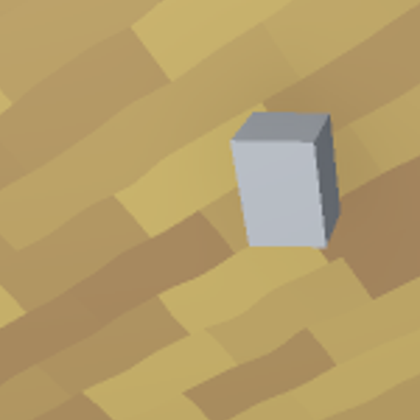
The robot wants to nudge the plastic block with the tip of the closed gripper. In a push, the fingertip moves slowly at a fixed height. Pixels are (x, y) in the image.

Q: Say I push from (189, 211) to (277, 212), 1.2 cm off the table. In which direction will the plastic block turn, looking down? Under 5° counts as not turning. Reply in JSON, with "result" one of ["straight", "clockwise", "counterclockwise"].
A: {"result": "counterclockwise"}
